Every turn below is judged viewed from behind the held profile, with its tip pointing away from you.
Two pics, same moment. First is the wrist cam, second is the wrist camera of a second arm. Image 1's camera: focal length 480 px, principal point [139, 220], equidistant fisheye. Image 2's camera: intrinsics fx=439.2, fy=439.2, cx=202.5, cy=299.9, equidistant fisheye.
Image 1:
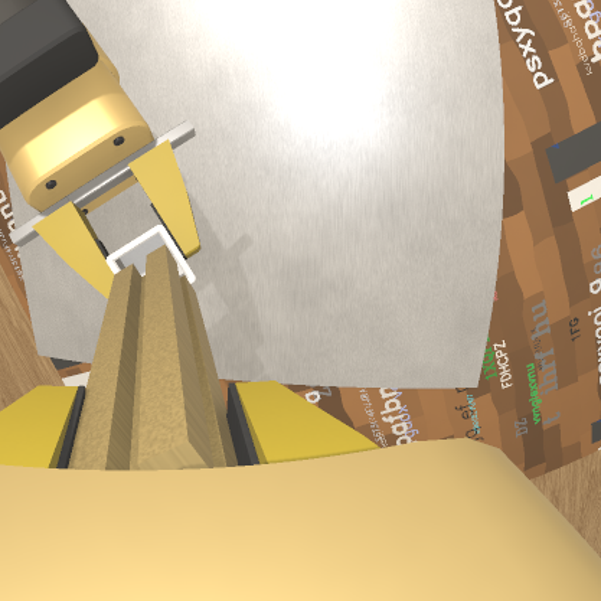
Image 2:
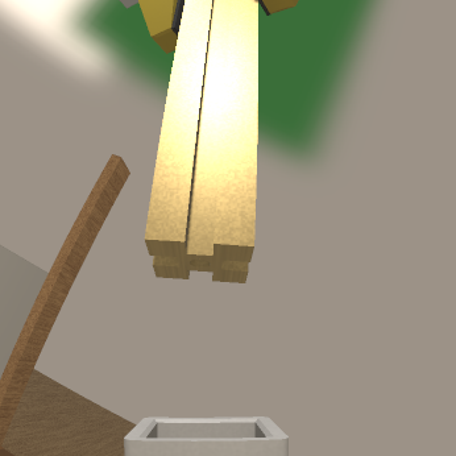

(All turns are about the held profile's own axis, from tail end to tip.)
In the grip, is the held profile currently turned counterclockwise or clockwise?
Counterclockwise
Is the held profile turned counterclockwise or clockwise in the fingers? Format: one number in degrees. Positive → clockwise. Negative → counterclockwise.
-30
